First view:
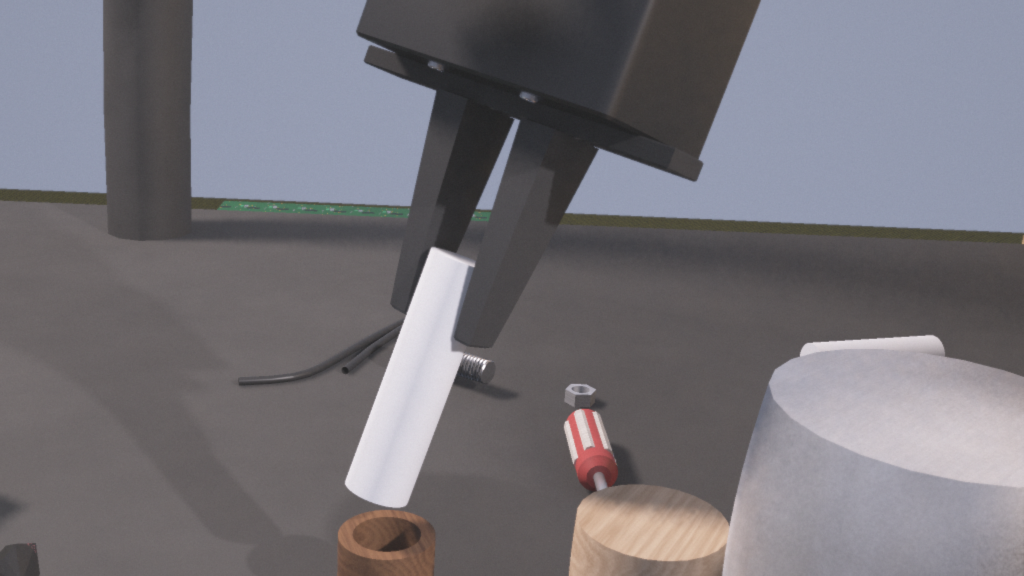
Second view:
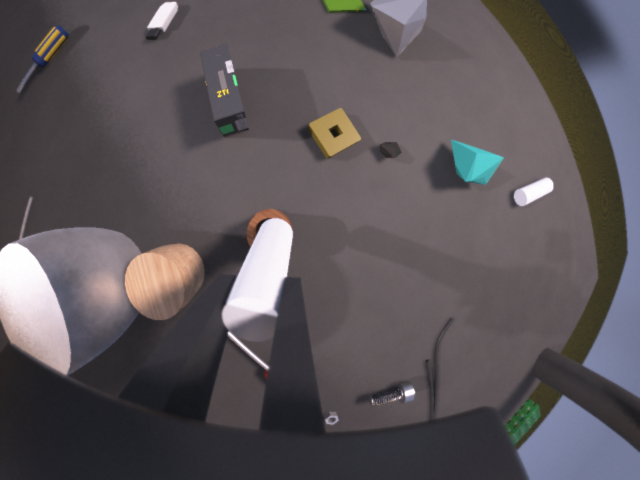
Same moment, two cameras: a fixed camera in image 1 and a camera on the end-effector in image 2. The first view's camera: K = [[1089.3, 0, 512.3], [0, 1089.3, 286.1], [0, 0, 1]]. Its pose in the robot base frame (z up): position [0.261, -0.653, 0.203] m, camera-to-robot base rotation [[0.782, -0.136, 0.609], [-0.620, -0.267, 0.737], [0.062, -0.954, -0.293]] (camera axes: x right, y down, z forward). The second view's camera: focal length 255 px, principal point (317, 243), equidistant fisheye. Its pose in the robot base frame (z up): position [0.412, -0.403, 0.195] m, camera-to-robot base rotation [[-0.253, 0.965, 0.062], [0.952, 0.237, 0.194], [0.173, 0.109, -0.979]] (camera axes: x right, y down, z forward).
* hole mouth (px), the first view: (387, 533)
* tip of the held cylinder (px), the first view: (376, 492)
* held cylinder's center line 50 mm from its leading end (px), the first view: (432, 341)
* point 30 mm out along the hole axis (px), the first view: (389, 445)
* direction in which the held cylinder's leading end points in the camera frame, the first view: [-0.35, 0.93, 0.11]
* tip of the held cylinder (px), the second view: (275, 234)
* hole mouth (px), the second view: (269, 234)
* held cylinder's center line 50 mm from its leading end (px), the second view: (262, 279)
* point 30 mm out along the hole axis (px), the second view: (268, 238)
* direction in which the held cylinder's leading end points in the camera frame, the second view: [-0.03, -0.41, 0.91]
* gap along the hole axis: 13.2 mm
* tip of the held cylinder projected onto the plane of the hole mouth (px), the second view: (275, 232)
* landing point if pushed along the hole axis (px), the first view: (375, 530)
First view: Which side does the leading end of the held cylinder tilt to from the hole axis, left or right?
left
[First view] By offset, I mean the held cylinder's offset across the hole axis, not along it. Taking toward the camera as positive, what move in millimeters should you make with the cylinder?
2.0 mm
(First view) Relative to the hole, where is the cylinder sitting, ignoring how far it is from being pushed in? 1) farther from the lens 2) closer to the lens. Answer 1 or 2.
1
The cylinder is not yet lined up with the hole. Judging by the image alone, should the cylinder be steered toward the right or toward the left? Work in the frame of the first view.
Toward the right
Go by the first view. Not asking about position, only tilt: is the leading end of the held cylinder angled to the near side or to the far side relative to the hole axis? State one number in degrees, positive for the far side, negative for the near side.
-8
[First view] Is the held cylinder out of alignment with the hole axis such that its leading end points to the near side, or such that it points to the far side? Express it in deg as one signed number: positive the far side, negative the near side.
-8
